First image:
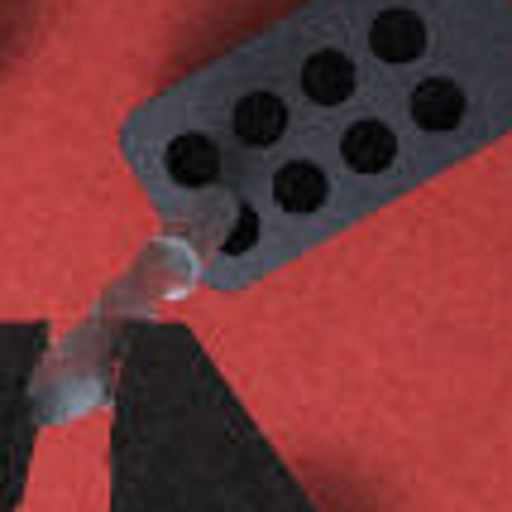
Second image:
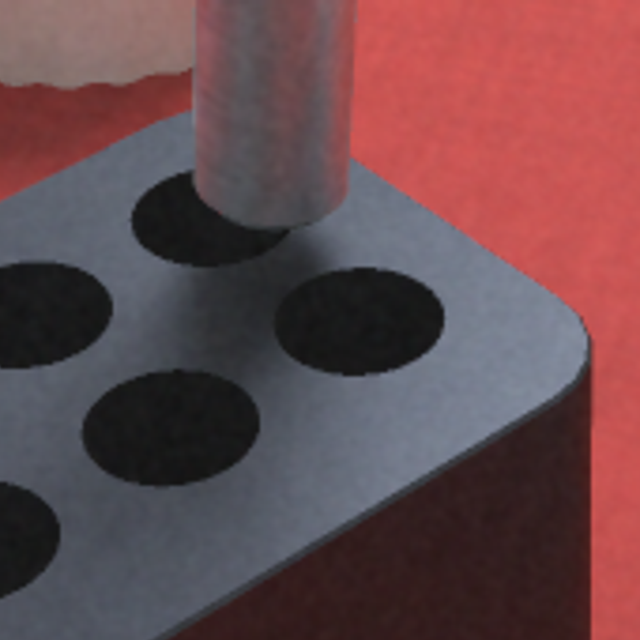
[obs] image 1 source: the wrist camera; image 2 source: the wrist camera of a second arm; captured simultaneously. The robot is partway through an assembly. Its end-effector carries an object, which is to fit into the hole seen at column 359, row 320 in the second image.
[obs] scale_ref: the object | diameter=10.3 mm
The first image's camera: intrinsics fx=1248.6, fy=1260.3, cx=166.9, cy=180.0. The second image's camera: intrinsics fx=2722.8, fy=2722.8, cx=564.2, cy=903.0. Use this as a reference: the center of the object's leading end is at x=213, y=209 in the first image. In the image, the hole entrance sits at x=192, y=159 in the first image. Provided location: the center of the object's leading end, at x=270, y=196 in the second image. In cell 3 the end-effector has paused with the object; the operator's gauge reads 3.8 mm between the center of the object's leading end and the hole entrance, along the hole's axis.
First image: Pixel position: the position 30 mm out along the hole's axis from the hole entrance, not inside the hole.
x=185, y=175

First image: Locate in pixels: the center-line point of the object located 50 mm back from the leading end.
x=168, y=267

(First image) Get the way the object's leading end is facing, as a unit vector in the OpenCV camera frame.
[0.18, -0.16, 0.97]

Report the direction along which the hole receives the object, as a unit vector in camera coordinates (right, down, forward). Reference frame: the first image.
[0.06, -0.11, 0.99]

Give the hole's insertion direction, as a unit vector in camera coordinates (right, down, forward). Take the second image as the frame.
[0.01, 0.64, 0.77]

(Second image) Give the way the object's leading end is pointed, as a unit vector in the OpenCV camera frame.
[-0.10, 0.69, 0.72]

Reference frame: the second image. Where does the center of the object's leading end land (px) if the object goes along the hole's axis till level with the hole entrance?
x=275, y=243

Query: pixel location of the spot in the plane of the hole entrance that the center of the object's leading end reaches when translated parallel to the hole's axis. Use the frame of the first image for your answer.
x=214, y=207

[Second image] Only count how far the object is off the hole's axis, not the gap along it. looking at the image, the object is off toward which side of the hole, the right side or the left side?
the left side

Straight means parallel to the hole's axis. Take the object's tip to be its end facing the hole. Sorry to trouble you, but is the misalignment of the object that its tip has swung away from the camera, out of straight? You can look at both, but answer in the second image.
No

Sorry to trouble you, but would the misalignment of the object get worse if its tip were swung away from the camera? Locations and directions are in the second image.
No

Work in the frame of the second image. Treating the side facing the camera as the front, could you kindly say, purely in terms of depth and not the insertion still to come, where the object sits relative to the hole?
Behind it

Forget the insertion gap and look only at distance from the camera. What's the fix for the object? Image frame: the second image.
Move it toward the camera.
